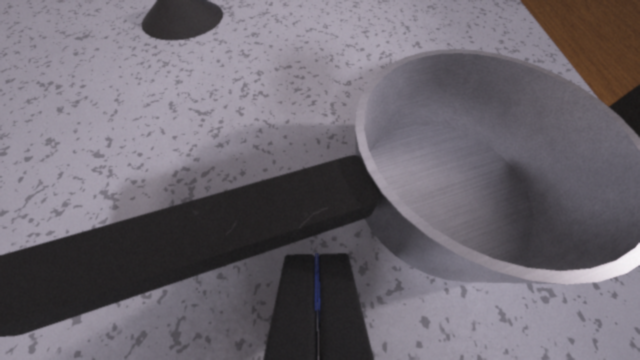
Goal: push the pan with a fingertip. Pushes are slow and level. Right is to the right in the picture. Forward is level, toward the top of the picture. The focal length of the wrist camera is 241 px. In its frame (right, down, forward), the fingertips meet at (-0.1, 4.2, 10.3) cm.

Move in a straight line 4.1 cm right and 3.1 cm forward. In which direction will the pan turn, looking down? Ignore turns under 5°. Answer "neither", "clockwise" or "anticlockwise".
neither

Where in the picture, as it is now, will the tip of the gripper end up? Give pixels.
(400, 210)
